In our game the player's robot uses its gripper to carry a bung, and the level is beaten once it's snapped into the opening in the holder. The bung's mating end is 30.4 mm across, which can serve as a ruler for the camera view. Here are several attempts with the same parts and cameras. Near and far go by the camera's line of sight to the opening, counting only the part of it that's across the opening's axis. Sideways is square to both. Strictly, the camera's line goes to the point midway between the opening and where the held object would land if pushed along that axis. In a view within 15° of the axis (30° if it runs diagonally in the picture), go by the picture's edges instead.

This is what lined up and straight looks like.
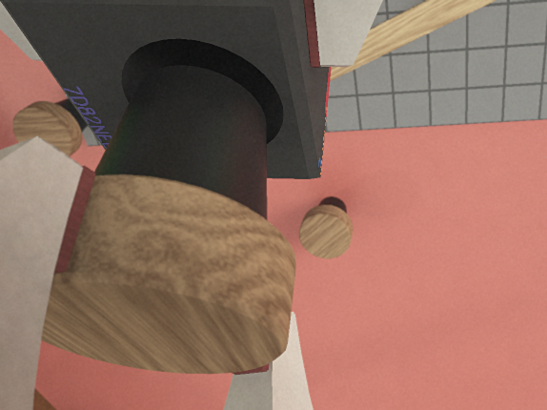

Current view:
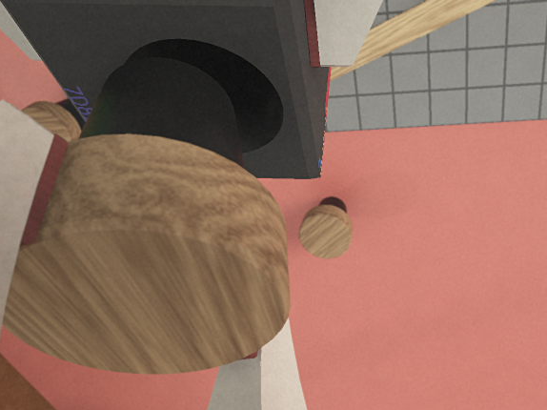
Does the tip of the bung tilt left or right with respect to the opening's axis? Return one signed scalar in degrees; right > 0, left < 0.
-5
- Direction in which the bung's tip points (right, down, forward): [-0.14, -0.83, 0.54]

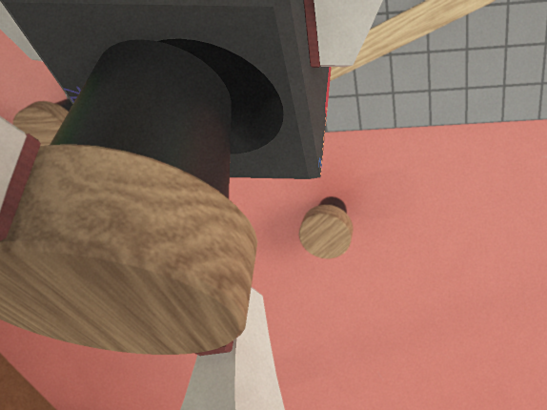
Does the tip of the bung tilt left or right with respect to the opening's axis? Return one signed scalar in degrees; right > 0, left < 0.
0
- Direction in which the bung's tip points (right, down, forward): [0.03, -0.91, 0.42]

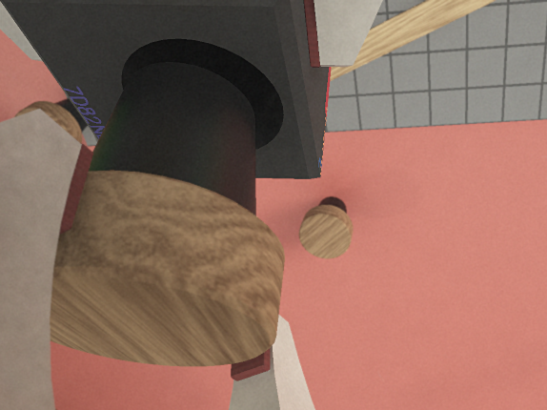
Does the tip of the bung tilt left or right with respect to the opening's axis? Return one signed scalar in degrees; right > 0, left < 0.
-1
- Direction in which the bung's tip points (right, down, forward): [0.03, -0.91, 0.41]
